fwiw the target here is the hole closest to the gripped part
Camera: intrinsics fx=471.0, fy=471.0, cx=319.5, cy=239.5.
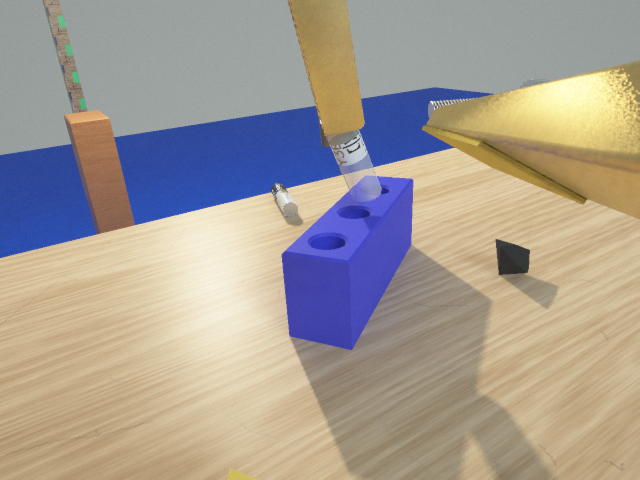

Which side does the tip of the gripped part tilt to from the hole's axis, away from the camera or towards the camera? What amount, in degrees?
8 degrees away
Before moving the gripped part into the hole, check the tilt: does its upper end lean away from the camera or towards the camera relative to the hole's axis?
Towards
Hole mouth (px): [354, 211]
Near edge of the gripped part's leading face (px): [368, 201]
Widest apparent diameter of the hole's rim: 31 px
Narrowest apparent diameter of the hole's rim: 11 px
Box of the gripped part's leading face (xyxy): [355, 188, 380, 203]
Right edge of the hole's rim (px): [370, 211]
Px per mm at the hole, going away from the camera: 0.8
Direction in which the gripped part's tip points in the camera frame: [0.39, 0.78, 0.49]
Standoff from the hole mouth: 7.2 mm
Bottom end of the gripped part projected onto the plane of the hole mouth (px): [368, 210]
